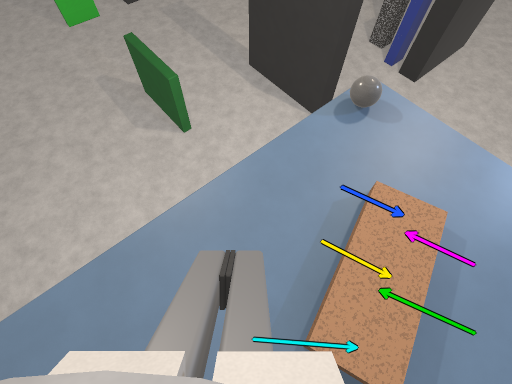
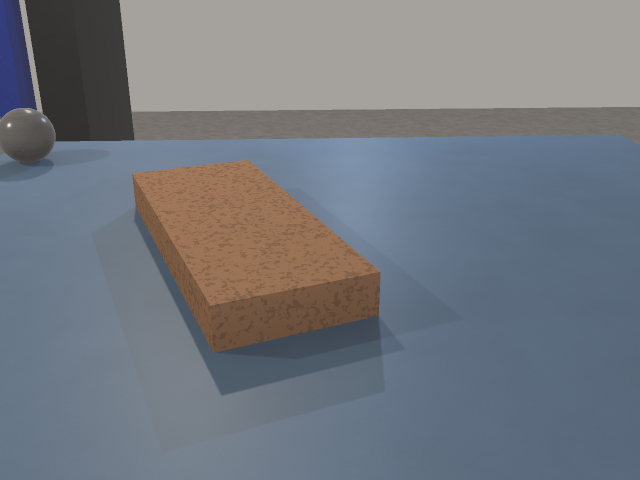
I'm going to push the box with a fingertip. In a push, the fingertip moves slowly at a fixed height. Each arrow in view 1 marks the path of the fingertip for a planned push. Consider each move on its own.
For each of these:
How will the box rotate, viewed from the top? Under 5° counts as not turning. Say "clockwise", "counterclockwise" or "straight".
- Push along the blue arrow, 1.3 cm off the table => clockwise
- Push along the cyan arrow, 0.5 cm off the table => counterclockwise
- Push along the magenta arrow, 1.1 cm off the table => counterclockwise
